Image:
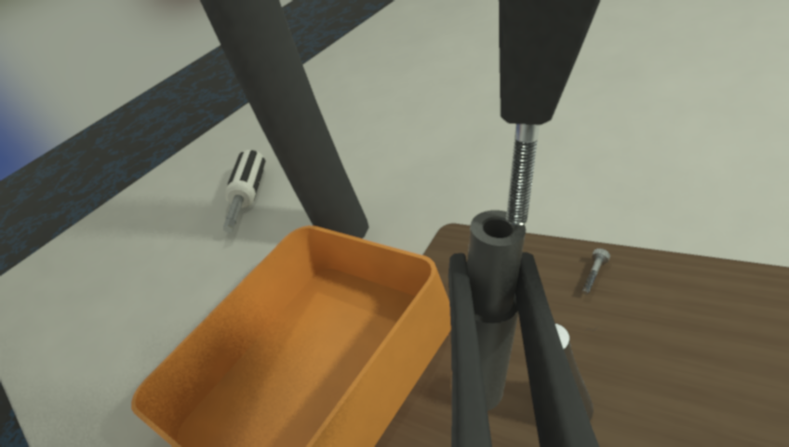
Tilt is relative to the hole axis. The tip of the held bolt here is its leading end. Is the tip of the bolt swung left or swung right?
It's swung right.
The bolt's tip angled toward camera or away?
toward
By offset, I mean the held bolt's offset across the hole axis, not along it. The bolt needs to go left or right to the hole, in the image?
Left
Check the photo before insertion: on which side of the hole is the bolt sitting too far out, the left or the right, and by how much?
The right, 3 mm
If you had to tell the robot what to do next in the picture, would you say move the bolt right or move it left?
I'd say move it left.
